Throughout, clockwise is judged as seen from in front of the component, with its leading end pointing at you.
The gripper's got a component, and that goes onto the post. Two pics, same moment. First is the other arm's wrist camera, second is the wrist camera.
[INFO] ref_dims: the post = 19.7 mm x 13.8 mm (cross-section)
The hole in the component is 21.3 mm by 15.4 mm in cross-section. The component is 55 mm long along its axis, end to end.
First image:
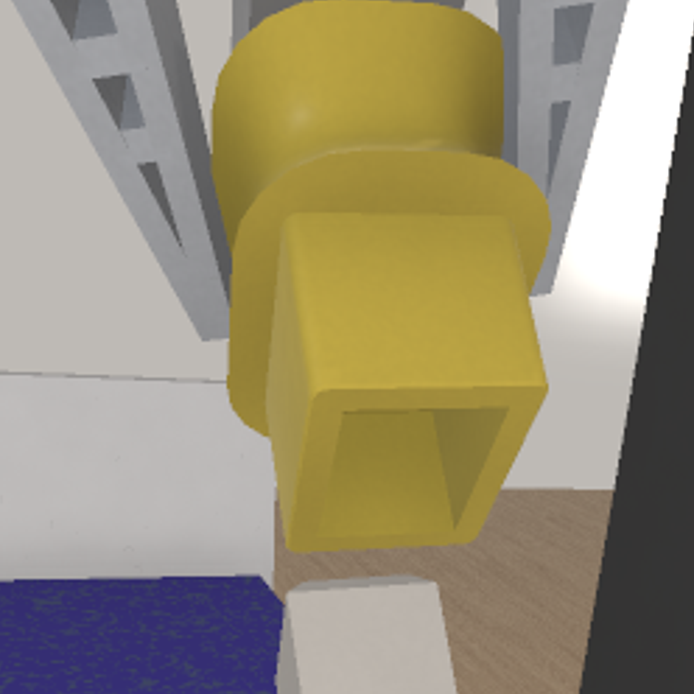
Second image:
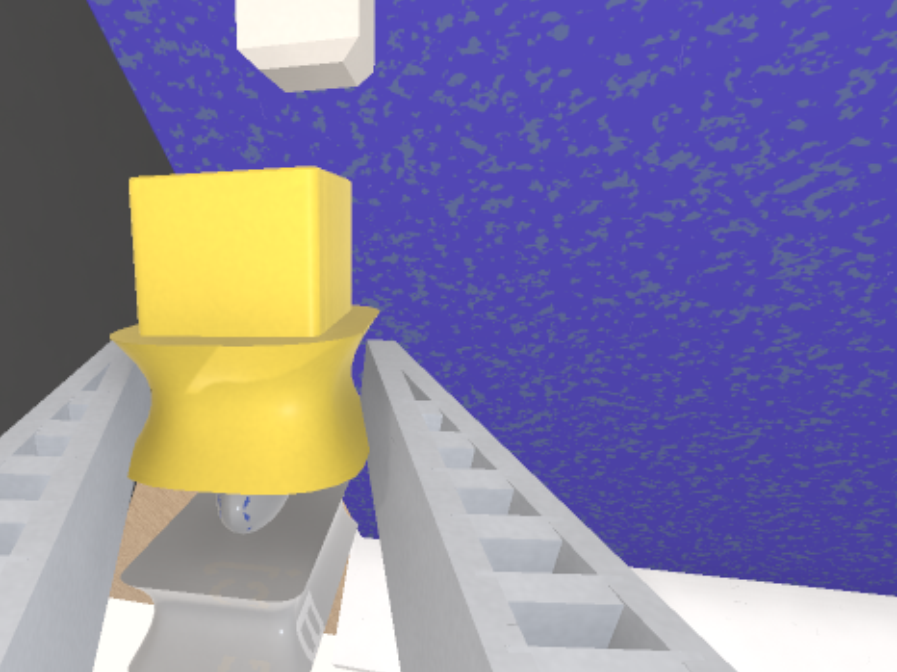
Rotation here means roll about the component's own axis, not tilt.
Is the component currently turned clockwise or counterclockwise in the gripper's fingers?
Clockwise
